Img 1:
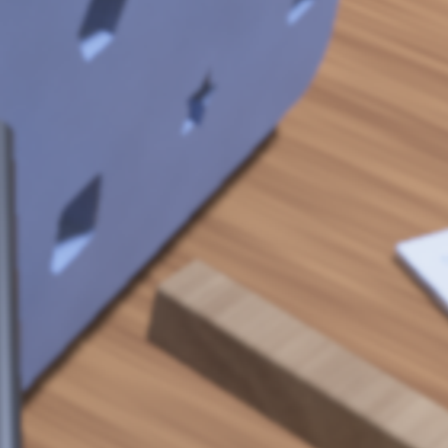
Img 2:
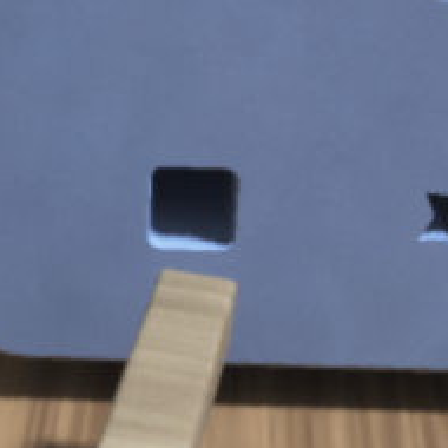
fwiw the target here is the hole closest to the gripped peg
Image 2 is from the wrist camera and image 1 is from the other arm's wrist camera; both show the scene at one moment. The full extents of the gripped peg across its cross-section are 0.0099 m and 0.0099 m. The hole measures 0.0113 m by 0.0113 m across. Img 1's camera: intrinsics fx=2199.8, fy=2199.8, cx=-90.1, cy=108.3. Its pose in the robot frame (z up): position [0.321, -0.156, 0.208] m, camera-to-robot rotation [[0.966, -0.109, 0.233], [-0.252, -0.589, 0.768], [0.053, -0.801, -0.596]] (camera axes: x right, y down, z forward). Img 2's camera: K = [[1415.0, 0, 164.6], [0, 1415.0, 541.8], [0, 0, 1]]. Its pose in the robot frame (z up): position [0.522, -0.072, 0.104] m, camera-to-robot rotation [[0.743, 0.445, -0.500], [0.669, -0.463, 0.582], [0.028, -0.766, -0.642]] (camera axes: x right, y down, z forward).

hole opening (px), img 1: (77, 223)
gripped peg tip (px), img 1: (172, 300)
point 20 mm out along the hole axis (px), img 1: (206, 282)
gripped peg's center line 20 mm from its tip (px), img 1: (292, 375)
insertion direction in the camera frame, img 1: [-0.82, -0.37, 0.43]
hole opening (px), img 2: (192, 209)
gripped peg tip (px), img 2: (194, 308)
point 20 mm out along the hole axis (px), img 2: (192, 285)
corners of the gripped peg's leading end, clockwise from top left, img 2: (159, 268), (237, 281), (228, 348), (152, 335)
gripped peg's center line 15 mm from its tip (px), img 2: (174, 373)
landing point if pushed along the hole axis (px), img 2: (194, 250)
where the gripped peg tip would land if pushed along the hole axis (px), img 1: (75, 254)

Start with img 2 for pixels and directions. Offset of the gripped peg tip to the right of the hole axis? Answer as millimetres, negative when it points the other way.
0

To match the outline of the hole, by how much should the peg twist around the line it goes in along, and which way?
Anticlockwise, 4°.

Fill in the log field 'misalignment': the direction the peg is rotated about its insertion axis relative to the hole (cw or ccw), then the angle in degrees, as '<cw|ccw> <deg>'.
cw 4

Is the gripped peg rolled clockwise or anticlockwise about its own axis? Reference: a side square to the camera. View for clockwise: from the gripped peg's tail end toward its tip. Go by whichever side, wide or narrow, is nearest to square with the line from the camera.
anticlockwise

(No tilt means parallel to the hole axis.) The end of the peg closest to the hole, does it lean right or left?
It leans right.

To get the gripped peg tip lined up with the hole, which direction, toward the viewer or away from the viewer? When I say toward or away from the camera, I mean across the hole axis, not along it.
toward

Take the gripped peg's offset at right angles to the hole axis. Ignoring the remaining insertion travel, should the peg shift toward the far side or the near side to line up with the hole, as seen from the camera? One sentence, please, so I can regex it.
It should shift toward the near side.

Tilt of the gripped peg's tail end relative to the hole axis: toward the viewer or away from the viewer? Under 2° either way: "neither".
neither

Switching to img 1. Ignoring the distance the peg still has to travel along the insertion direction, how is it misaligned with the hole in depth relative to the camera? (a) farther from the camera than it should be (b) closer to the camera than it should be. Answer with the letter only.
a

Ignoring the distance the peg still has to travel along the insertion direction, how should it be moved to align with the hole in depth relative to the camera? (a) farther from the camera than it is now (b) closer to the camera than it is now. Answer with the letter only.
b
